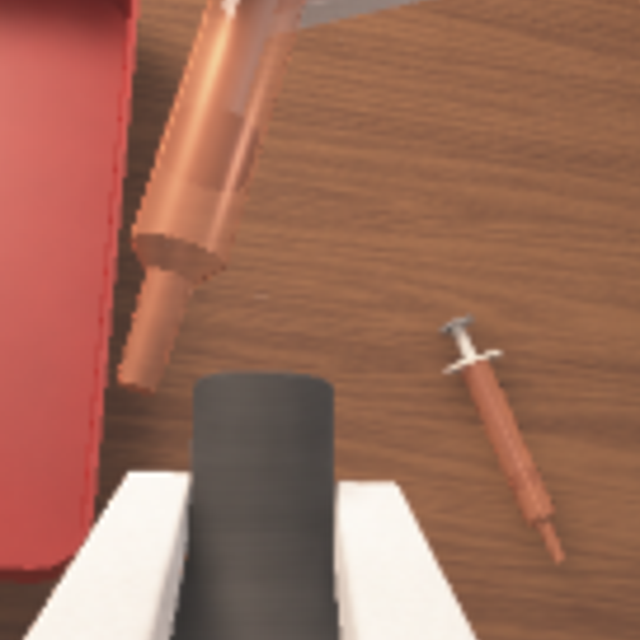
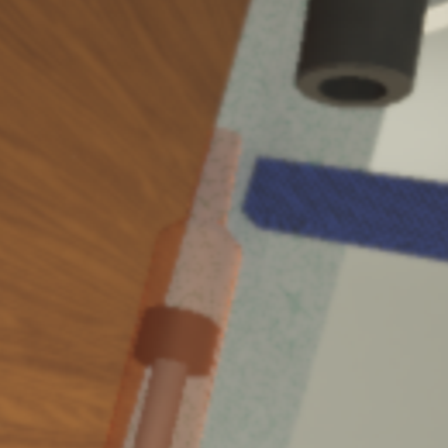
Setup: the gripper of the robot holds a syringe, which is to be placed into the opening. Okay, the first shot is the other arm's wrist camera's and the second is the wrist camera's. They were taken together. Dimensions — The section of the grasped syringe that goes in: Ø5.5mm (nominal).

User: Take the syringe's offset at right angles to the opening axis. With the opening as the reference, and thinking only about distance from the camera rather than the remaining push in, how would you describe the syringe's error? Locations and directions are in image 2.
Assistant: Further from the camera than the target
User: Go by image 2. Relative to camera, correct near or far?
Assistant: Near
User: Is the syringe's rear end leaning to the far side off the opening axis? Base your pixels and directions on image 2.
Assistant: No
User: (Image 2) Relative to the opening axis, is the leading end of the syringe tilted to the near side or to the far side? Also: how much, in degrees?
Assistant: 14° to the far side
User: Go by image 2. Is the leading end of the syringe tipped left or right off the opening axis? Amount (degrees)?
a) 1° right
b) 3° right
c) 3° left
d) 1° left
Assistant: b
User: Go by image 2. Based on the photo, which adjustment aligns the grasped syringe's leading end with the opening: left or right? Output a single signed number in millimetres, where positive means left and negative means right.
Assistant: -14.3
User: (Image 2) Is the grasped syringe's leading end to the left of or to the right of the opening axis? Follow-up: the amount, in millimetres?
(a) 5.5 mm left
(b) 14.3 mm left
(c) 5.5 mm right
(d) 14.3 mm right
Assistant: b
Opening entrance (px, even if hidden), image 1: (263, 383)
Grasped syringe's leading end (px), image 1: (135, 388)
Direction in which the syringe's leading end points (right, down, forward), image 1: [-0.27, 0.92, -0.28]
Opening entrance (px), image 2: (352, 89)
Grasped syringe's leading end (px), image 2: (225, 136)
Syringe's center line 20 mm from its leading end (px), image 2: (193, 272)
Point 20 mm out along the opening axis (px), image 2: (323, 264)
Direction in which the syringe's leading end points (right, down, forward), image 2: [0.24, -0.95, 0.21]
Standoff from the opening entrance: 2.1 mm
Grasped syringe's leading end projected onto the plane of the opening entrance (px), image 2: (227, 121)
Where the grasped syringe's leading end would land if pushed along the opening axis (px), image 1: (134, 407)
